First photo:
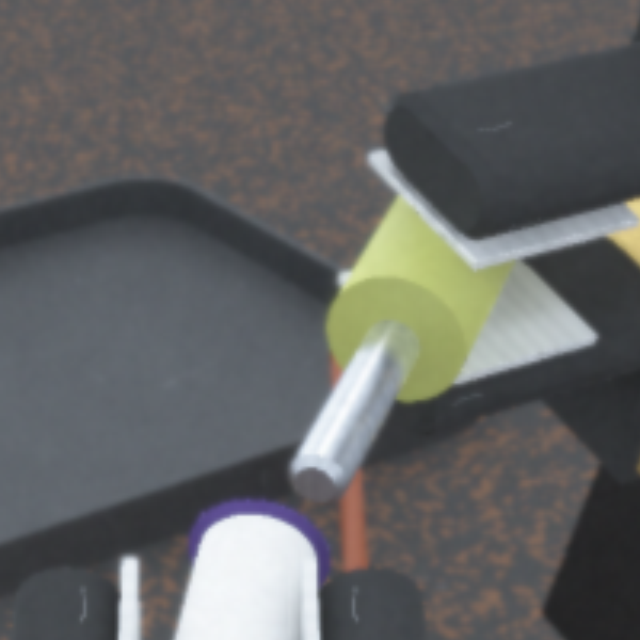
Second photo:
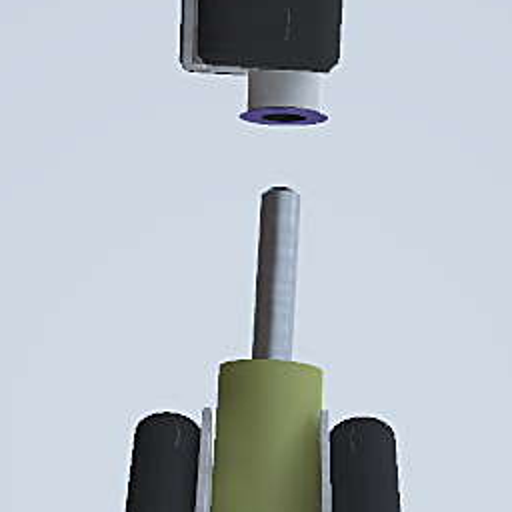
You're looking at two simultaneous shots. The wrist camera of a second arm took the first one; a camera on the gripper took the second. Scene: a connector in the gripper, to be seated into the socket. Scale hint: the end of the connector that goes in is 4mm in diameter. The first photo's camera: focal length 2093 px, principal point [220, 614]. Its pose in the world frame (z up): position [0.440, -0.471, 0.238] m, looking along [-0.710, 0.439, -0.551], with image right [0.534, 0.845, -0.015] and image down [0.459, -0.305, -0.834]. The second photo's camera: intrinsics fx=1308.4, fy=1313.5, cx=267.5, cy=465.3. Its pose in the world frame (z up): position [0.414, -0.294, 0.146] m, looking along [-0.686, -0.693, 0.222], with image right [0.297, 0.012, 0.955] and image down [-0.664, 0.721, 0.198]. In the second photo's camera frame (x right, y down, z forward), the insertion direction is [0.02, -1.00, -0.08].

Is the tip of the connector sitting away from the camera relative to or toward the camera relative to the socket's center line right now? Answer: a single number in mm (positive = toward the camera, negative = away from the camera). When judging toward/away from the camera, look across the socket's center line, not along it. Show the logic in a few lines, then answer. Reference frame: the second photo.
The second photo: tip at [281, 191], socket at [283, 117]
The first photo: tip at [315, 485], socket at [259, 554]
Let g be the gap along the axis, d the offset away from the second photo's camera, and s the offset to the right in the second photo
s ≈ -0.1 mm
In the second photo it looks 7.1 mm out along the axis: 0.98 g + 0.18 d = 7.1
In the first photo it looks 2.5 mm across the axis (right is positive): -1.0 d + 0.01 s = 2.5
Solving: g = 7.7 mm, d = -2.5 mm
So: 2.5
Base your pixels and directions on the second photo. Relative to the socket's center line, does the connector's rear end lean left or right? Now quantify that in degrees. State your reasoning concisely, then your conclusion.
Tip at [281, 191]
30 mm back along its center line: [264, 491]
If it were straight, that would be at [274, 491]
The difference has a component of 9.9 px left
At about 10.08 px/mm, that's 9.9 / 10.08 = 1.0 mm
Its rear end leans asin(1.0 / 30) = 2° that way, so its tip points right
So: left, 2°
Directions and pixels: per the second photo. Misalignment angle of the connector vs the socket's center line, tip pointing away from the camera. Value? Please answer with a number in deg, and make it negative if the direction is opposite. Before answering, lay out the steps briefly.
If it were straight, the connector would be seen about 83° from end-on
It's seen about 72° from end-on
Its rear end leans 83 - 72 = 11° toward the camera, so its tip points away from the camera
So: 11
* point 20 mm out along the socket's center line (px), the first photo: [305, 358]
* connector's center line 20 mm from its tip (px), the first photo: [403, 325]
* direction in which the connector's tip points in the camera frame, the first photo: [-0.35, 0.62, -0.71]
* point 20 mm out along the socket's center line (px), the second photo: [279, 317]
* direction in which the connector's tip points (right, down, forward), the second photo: [0.06, -0.99, 0.11]
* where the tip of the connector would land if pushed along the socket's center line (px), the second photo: [283, 112]
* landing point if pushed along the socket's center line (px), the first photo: [297, 565]
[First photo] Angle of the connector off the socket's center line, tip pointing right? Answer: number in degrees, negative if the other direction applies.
-11
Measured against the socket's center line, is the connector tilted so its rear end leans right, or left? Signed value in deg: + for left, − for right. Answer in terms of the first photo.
-11
